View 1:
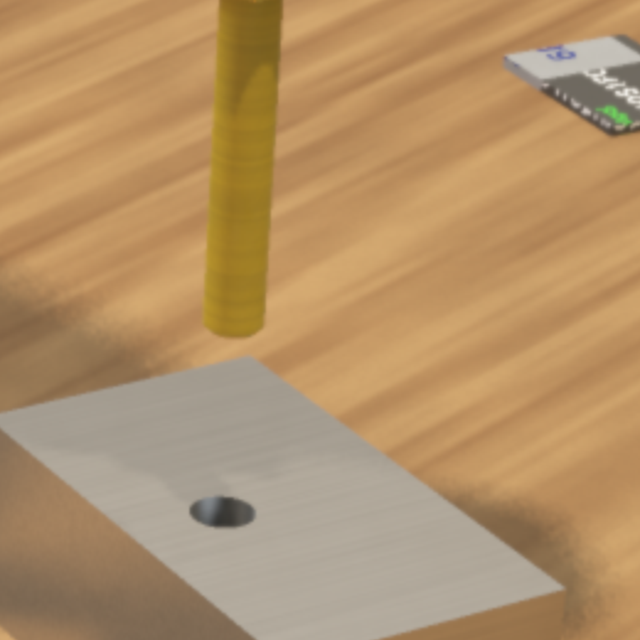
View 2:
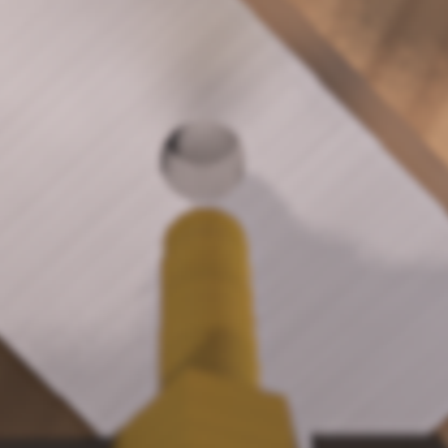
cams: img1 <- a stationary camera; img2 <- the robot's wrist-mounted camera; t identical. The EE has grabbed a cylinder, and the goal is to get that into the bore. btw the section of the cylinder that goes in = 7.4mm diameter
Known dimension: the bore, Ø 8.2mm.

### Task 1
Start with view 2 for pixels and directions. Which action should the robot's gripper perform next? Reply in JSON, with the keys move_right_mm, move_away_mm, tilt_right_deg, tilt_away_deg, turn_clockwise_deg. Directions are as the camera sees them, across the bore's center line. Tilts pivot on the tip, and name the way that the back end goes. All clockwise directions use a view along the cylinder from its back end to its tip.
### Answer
{"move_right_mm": -0.1, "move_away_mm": 0.0, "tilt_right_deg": 0, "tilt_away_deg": 0, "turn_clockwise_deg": 0}
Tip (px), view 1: (233, 328)
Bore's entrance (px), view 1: (222, 512)
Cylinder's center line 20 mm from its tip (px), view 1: (241, 173)
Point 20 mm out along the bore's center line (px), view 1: (231, 364)
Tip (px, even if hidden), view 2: (204, 245)
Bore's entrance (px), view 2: (202, 161)
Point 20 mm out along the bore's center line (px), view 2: (203, 227)
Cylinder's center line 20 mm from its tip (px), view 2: (207, 330)
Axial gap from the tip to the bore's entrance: 25 mm
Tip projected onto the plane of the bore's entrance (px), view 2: (204, 161)
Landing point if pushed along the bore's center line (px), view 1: (221, 512)
